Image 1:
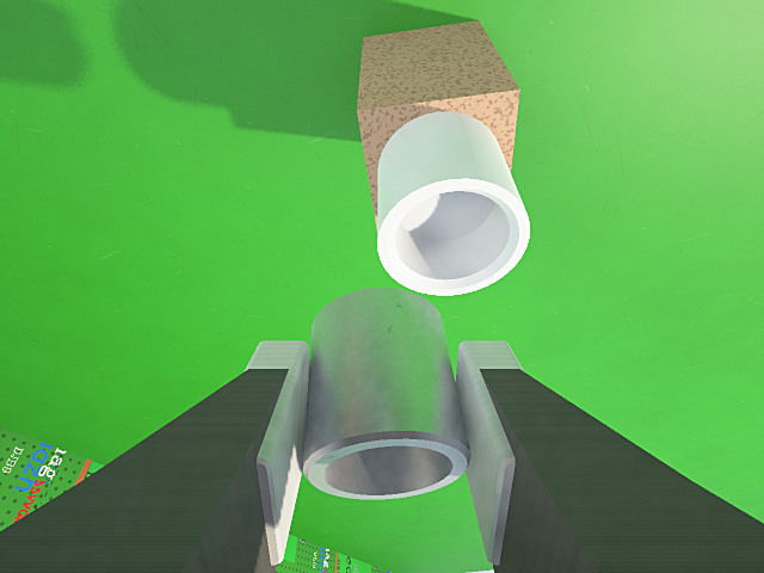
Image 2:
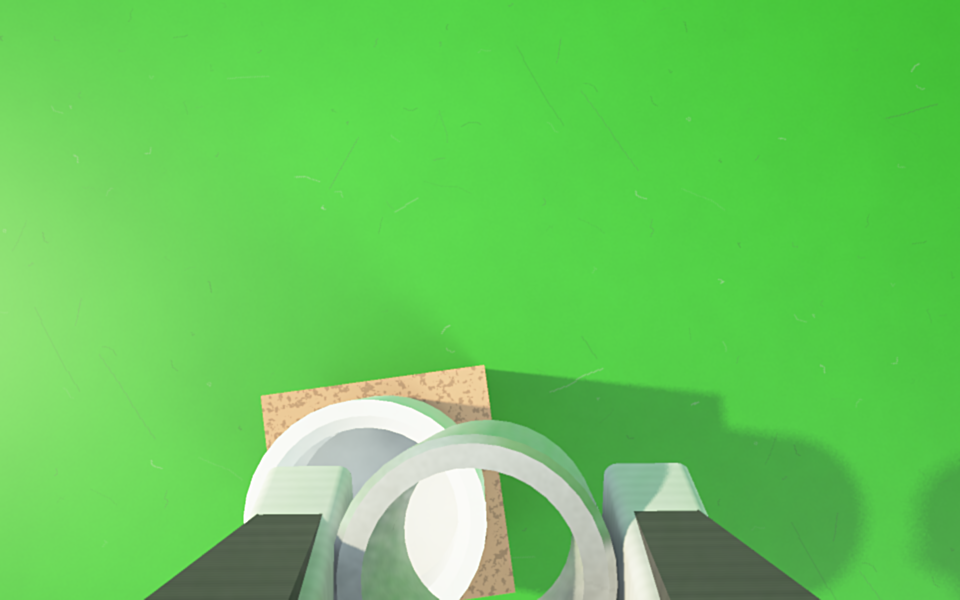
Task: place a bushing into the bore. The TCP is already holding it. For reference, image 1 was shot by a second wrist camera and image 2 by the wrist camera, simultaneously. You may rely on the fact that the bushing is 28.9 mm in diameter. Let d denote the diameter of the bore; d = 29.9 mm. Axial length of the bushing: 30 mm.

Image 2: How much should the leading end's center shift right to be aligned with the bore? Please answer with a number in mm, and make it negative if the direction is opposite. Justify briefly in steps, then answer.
Leading end at [487, 529], bore at [365, 521]
Gap along the axis ≈ 26.5 mm
Pushed straight in, it lands at [485, 502]
Its miss has a component of 120.6 px right
Scale that way ≈ 6.2 px/mm
Offset = 120.6 / 6.2 = 19.5 mm
=> -19.5
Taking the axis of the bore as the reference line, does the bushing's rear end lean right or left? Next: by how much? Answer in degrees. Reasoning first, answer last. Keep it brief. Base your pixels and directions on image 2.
Leading end at [487, 529]
30 mm back along its center line: [471, 580]
If it were straight, that would be at [491, 580]
The difference has a component of 19.4 px left
At about 10.05 px/mm, that's 19.4 / 10.05 = 1.9 mm
Its rear end leans asin(1.9 / 30) = 4° that way, so its leading end points right
=> 4° left
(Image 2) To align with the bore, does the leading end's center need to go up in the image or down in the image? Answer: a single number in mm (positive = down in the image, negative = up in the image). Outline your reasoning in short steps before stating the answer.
Leading end at [487, 529], bore at [365, 521]
Gap along the axis ≈ 26.5 mm
Pushed straight in, it lands at [485, 502]
Its miss has a component of 19.3 px up in the image
Scale that way ≈ 6.3 px/mm
Offset = 19.3 / 6.3 = 3.1 mm
=> 3.1
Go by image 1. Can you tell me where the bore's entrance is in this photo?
[452, 244]
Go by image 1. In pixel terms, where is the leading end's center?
[377, 332]
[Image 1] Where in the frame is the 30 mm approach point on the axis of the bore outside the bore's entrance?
[469, 337]
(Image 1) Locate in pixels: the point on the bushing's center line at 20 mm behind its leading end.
[383, 417]
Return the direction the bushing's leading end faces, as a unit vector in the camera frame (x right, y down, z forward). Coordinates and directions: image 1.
[-0.06, -0.72, 0.69]
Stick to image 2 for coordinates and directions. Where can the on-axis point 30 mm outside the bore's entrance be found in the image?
[336, 558]
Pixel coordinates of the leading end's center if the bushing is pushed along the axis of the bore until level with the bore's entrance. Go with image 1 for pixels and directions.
[377, 253]
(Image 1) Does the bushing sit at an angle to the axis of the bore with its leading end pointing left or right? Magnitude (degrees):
4° left
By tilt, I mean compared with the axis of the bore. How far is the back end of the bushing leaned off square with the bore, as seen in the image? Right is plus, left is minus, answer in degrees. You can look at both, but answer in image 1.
4°
